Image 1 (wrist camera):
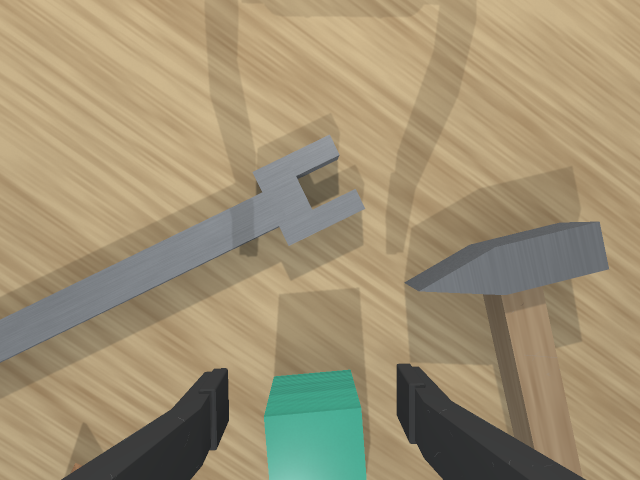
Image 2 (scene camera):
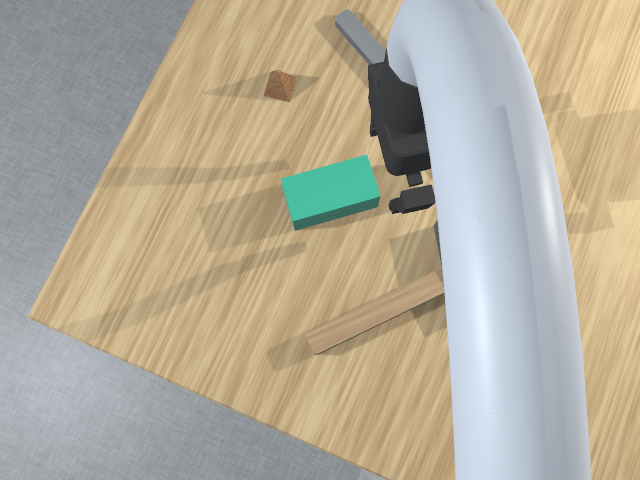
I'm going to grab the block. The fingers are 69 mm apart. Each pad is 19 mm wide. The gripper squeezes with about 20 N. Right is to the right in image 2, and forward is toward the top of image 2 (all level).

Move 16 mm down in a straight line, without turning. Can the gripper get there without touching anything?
Yes.
